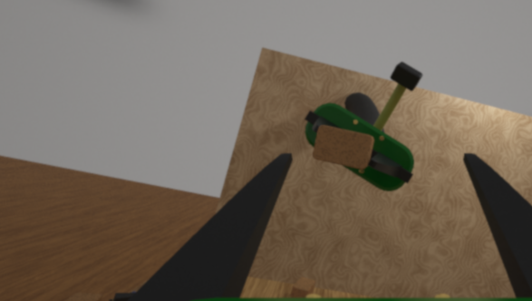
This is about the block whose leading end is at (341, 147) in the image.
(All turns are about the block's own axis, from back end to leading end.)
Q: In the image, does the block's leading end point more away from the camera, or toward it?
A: toward

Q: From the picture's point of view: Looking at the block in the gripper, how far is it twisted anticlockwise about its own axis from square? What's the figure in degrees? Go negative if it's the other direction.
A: 19

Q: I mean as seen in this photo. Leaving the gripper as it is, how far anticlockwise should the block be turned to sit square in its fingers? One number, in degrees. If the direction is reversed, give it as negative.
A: -19
